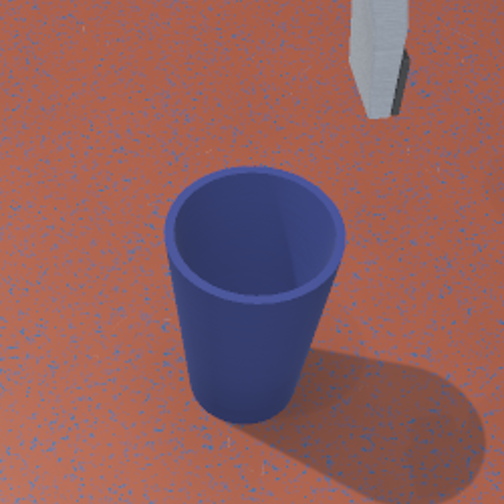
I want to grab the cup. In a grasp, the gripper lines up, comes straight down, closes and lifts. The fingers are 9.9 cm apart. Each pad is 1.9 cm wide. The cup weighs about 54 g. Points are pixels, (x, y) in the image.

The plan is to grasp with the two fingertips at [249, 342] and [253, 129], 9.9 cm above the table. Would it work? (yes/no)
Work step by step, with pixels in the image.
Way in: clear.
Between the pads: nothing. They close 0.3 cm short of it.
Answer: no
